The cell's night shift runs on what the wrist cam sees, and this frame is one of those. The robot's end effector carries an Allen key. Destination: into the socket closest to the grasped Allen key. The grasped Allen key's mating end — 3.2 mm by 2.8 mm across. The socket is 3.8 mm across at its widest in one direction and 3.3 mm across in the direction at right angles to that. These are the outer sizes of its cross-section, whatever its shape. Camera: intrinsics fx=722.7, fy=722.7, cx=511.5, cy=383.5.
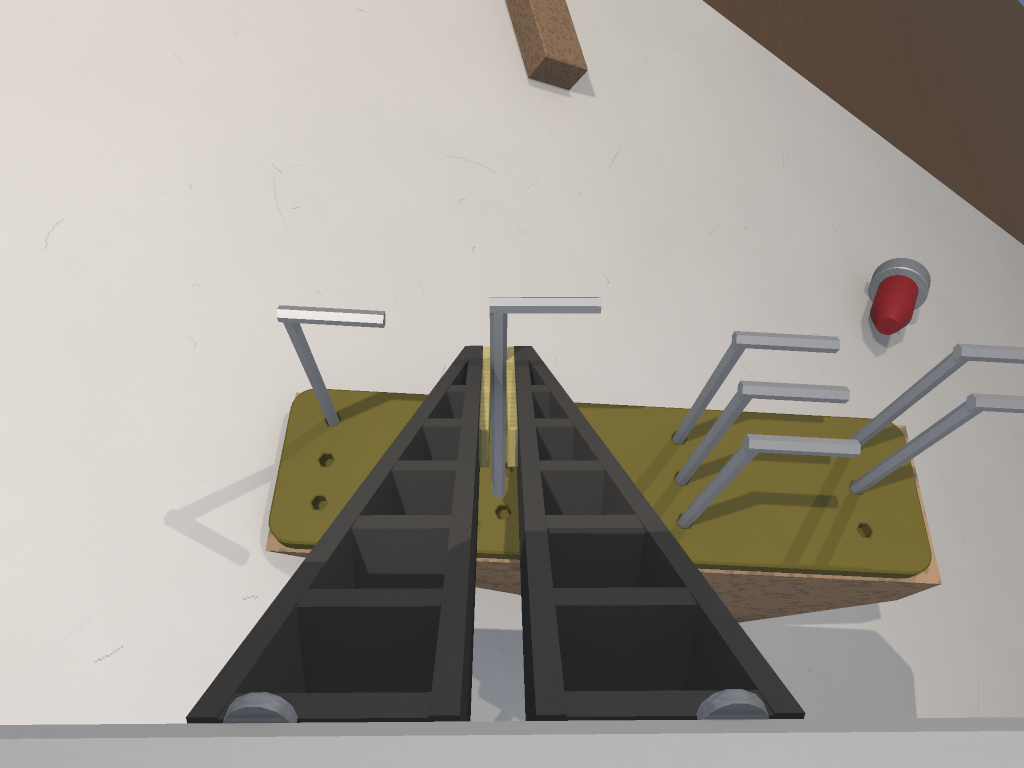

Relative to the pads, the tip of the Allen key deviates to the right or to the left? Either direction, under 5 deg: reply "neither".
neither
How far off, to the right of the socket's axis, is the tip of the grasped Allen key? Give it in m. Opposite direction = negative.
-0.0015
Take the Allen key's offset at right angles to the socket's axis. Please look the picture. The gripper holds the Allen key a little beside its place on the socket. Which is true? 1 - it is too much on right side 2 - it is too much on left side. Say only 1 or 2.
2
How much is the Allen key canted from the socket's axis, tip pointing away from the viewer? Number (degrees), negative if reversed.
-21.0
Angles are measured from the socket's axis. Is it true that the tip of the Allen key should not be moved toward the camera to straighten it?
Yes
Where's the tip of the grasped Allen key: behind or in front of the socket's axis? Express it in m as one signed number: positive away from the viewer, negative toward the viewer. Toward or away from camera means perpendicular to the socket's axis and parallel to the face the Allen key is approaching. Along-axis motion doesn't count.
0.0016
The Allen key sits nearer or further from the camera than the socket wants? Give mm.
Further, 1.6 mm.
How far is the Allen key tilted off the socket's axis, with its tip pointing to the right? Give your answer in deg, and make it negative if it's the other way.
3.4
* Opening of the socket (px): (503, 511)
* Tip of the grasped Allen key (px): (498, 493)
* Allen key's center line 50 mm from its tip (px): (498, 316)
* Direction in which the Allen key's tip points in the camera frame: [-0.01, 0.75, 0.67]
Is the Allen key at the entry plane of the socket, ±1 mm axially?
No
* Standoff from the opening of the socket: 0.0085 m
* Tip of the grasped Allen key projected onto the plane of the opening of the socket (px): (497, 504)
